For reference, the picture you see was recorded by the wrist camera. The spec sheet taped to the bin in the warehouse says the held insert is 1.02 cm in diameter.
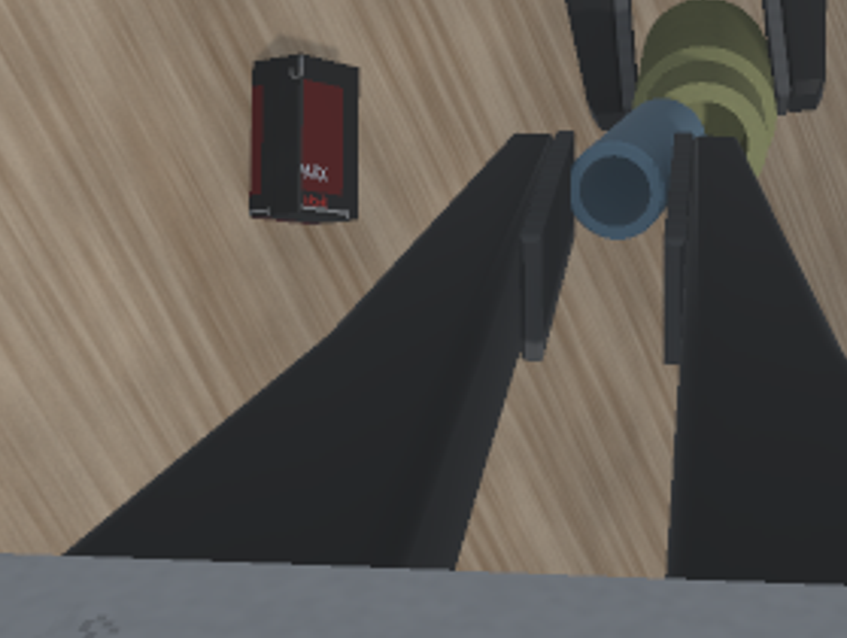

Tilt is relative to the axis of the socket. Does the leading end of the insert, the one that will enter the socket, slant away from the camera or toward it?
away
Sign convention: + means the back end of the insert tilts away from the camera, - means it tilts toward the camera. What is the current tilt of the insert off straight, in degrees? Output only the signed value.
-5
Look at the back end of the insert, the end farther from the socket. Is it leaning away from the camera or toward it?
Toward it
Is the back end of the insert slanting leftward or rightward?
It slants leftward.
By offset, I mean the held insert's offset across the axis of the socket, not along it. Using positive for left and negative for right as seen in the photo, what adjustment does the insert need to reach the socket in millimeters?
-4.8 mm
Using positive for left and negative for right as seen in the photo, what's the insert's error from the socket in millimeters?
+4.8 mm
